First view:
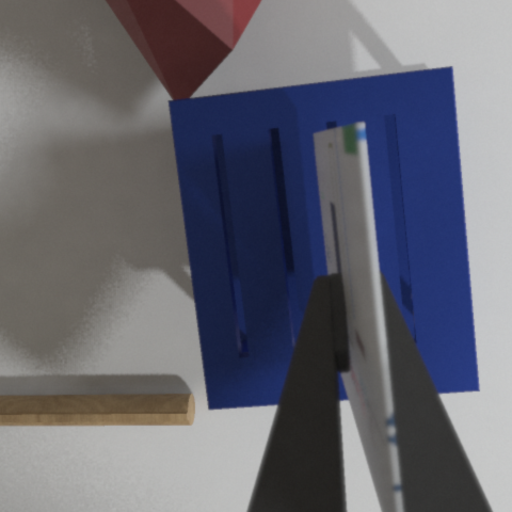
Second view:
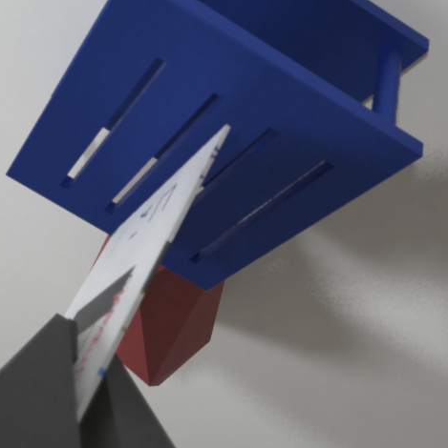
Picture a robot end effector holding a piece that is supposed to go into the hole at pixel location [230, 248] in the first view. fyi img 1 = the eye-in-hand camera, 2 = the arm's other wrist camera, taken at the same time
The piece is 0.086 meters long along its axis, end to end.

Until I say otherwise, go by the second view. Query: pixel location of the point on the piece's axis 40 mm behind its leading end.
(86, 324)
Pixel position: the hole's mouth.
(250, 219)
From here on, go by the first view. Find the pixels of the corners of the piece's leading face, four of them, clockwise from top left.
(313, 139), (317, 139), (340, 355), (336, 356)
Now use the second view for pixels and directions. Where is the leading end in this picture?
(163, 187)
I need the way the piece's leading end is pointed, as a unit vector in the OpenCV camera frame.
[0.46, -0.67, 0.58]
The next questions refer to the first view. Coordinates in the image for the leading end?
(327, 249)
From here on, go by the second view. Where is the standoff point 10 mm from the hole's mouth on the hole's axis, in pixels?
(242, 252)
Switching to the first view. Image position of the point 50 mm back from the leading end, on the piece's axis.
(350, 294)
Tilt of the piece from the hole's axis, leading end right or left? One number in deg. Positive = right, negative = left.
-7
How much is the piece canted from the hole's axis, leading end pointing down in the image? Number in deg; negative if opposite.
1
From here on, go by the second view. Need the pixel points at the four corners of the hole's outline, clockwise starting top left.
(188, 259), (324, 160), (334, 166), (195, 264)
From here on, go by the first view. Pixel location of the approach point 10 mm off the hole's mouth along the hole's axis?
(223, 255)
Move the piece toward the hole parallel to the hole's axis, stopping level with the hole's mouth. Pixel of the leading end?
(328, 244)
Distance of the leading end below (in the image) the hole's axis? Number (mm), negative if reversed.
-1.2
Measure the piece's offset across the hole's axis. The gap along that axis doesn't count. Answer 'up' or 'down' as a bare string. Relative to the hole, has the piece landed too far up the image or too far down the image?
up
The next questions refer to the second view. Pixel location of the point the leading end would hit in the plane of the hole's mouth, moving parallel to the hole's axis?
(171, 167)
